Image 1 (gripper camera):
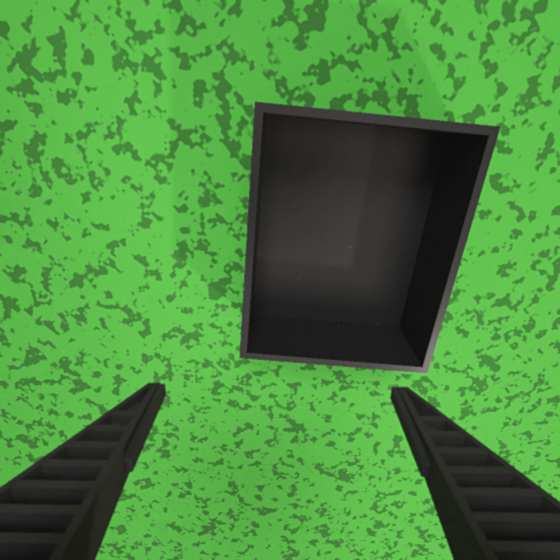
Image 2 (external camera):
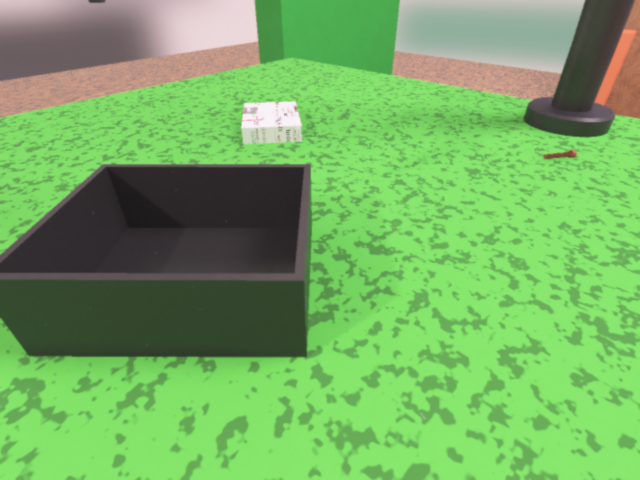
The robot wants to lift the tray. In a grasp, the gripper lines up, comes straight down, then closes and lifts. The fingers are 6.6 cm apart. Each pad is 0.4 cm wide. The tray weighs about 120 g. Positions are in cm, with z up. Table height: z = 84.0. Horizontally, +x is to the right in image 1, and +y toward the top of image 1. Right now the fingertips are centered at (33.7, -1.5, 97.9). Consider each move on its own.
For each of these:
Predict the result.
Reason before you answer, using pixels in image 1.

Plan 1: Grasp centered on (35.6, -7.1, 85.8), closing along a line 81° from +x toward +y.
Open fingertips: (302, 379) and (320, 292)
Their height above the table: 1.8 cm
Way in: clear.
The fingers overlap it by 3.1 cm from their tips.
Width at the pads: 0.4 cm
Once gripped, the pads press on it head-on.
Weight: about 120 g
Center of mass: (344, 239), 6.6 cm horizontally from the middle of where it's gripped
The pads can hold that.
Answer: It's held firmly, and lifts cleanly.

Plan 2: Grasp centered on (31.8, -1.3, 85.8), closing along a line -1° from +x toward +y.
Open fingertips: (194, 253) and (305, 254)
Their height above the table: 1.8 cm
Way in: clear.
The fingers overlap it by 3.1 cm from their tips.
Width at the pads: 0.4 cm
Once gripped, the pads press on it head-on.
Weight: about 120 g
Center of mass: (344, 239), 5.4 cm horizontally from the middle of where it's gripped
The pads can hold that.
Answer: It's held firmly, and lifts cleanly.

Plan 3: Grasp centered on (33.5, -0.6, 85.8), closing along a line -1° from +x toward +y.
Open fingertips: (220, 241) and (333, 243)
Their height above the table: 1.8 cm
Way in: clear.
The fingers overlap it by 3.1 cm from their tips.
Width at the pads: 0.3 cm
Once gripped, the pads press on it head-on.
Weight: about 120 g
Center of mass: (344, 239), 5.3 cm horizontally from the middle of where it's gripped
The pads can hold that.
Answer: It's held firmly, and lifts cleanly.
